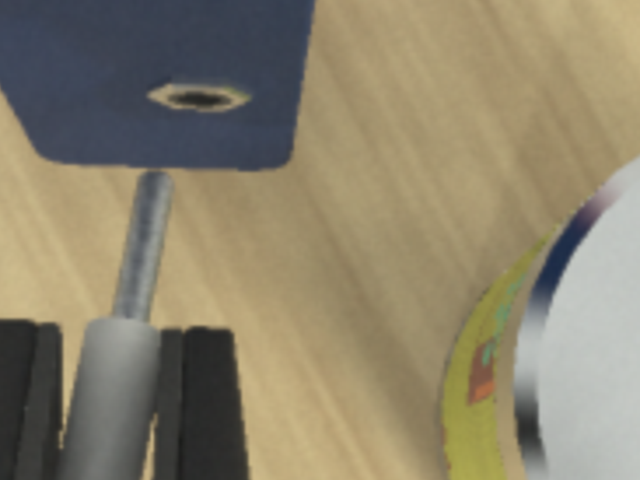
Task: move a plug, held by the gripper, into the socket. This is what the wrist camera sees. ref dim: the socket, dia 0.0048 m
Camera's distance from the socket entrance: 18.5 cm
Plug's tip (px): (157, 176)
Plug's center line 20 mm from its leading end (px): (123, 353)
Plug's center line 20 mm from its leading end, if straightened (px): (150, 369)
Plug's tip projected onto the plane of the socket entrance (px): (160, 94)
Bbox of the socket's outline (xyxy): [176, 94, 222, 105]
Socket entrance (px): (199, 99)
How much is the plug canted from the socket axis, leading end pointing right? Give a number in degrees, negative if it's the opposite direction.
+8
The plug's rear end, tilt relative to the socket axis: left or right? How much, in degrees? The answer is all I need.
8° left
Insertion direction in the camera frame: [0.03, -1.00, 0.03]
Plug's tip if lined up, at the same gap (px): (196, 181)
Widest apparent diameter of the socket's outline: 45 px
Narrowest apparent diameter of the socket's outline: 11 px
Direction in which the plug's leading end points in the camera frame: [0.16, -0.93, 0.33]
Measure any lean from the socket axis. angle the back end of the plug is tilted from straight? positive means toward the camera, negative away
+17°
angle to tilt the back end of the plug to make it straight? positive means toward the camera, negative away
-17°
